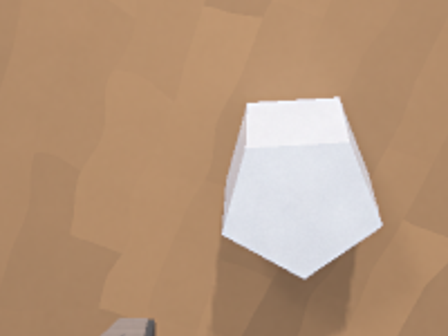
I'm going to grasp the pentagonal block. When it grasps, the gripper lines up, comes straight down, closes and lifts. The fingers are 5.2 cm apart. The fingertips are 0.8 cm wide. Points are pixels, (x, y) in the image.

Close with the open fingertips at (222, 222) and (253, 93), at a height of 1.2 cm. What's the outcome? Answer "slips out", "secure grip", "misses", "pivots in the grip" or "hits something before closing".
secure grip
